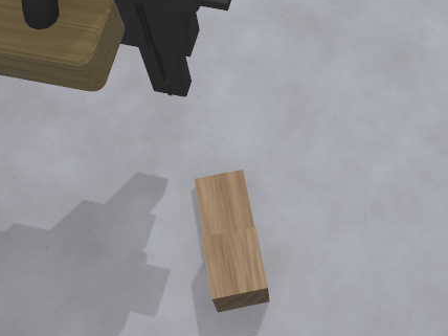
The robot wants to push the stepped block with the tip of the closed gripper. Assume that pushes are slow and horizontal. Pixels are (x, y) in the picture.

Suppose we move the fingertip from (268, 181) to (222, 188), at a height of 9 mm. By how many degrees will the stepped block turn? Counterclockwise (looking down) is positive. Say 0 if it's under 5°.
24
